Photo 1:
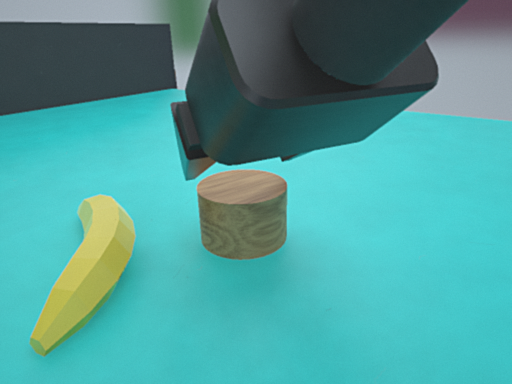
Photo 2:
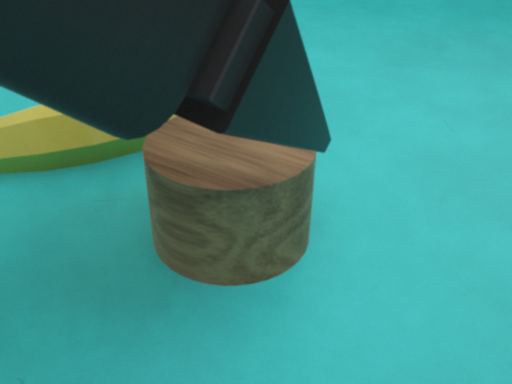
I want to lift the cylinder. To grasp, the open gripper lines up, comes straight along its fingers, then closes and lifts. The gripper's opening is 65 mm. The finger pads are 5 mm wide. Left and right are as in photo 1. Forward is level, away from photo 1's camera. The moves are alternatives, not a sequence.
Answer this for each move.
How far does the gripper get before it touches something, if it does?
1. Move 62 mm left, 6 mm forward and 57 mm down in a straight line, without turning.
About 16 mm
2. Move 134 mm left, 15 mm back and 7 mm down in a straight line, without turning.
All the way
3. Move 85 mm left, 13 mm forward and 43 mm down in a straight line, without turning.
About 24 mm
